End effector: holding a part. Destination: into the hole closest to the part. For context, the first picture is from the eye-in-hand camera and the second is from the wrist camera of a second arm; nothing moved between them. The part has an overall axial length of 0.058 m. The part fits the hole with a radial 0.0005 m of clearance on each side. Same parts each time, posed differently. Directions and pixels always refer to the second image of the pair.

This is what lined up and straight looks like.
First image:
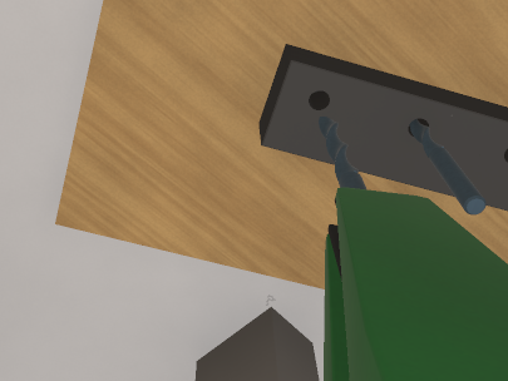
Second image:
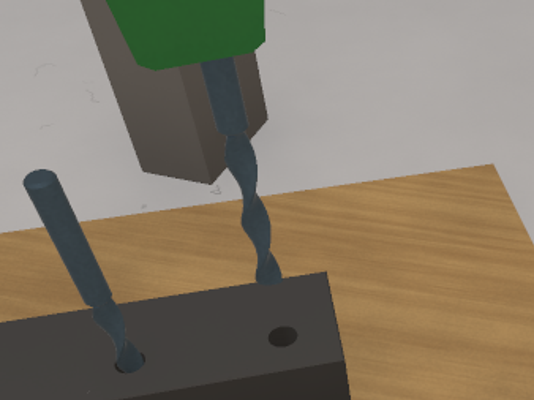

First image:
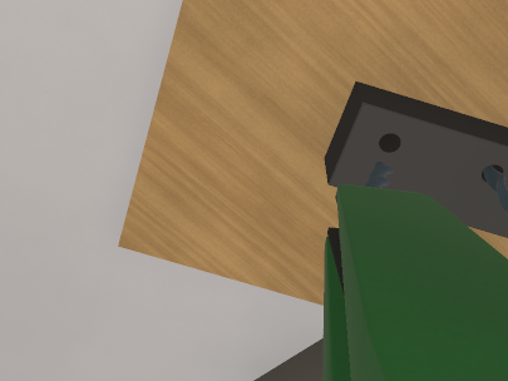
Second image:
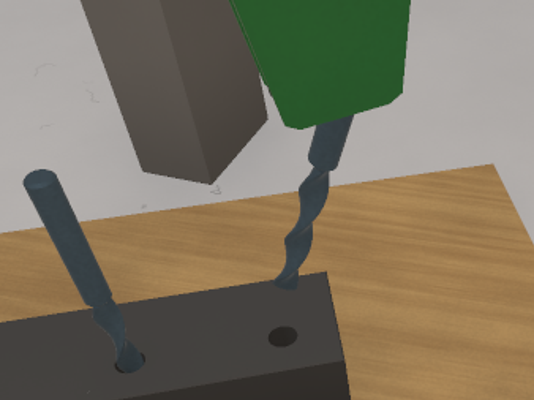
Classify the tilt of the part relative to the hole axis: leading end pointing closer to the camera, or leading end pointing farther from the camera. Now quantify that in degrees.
Farther, 12°

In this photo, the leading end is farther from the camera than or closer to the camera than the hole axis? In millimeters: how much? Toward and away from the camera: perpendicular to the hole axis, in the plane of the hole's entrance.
Farther, 2.4 mm

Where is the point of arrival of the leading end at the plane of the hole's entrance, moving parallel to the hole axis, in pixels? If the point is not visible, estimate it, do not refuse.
(293, 326)

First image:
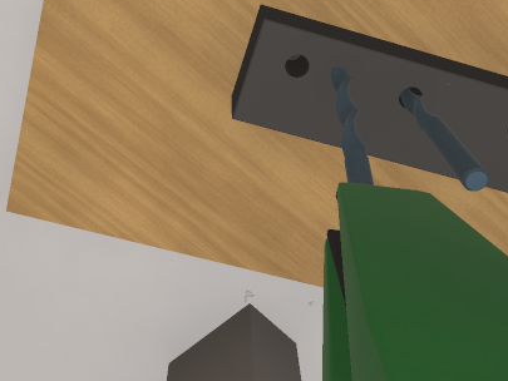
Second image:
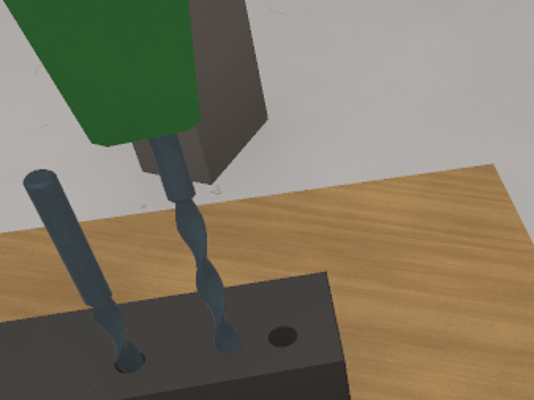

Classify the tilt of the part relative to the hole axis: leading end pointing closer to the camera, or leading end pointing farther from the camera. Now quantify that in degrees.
Closer, 17°

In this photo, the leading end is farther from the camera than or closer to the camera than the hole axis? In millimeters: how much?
Closer, 0.4 mm

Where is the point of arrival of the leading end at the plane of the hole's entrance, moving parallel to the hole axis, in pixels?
(230, 351)

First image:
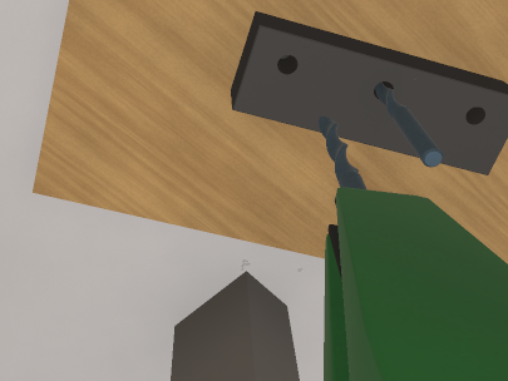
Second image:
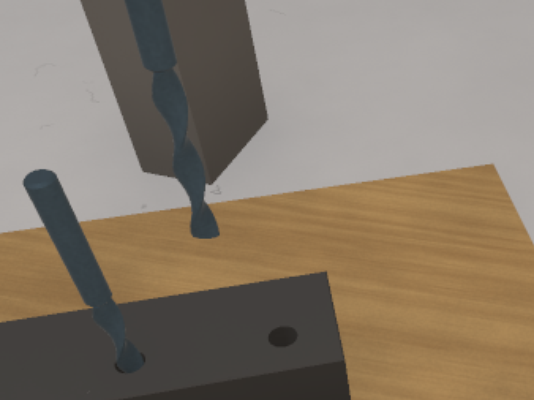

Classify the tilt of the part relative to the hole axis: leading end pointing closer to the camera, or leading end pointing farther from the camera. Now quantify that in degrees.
Farther, 1°

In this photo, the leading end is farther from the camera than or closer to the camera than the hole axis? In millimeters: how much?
Farther, 6.0 mm

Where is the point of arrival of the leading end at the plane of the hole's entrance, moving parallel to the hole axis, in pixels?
(234, 327)

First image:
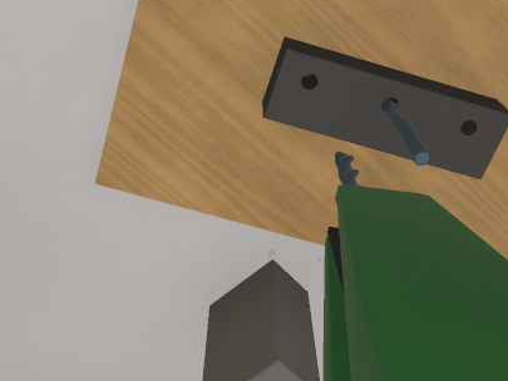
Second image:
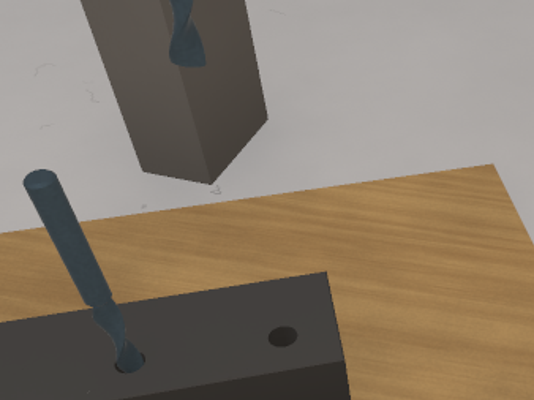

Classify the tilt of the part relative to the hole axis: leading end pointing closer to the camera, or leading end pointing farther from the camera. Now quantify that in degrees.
Farther, 10°

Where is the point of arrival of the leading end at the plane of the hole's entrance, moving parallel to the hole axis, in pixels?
(263, 339)
